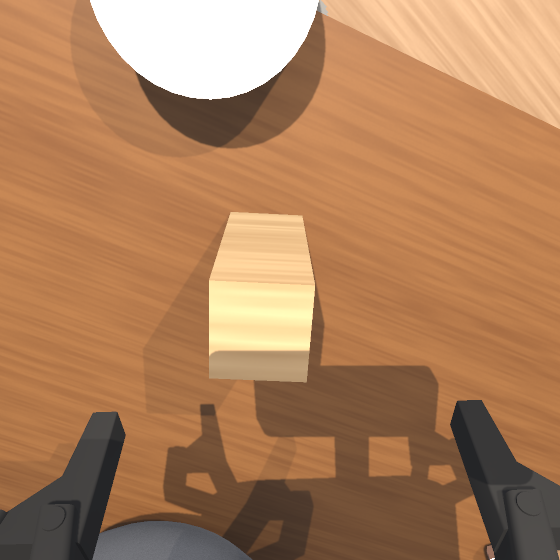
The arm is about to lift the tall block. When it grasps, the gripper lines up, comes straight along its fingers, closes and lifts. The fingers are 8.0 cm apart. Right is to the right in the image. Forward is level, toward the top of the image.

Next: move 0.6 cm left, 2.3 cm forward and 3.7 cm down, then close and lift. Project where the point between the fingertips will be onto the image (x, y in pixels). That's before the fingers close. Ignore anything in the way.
(263, 273)

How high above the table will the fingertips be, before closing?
4.6 cm

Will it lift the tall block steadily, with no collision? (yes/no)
yes
